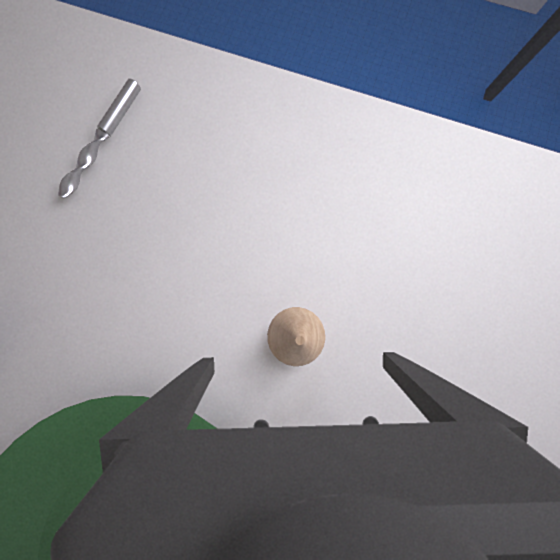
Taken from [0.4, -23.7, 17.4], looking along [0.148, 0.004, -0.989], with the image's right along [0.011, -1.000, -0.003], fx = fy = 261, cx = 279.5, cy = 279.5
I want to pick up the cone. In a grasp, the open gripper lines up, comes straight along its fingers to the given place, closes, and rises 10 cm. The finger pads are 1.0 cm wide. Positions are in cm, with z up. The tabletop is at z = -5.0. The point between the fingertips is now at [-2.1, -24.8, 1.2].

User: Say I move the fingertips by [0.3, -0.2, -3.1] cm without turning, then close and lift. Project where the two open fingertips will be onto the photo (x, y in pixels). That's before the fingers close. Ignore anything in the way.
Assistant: [227, 352] and [368, 348]

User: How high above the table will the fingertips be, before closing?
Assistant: 3.1 cm

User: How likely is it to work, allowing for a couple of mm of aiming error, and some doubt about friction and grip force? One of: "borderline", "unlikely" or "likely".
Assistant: unlikely
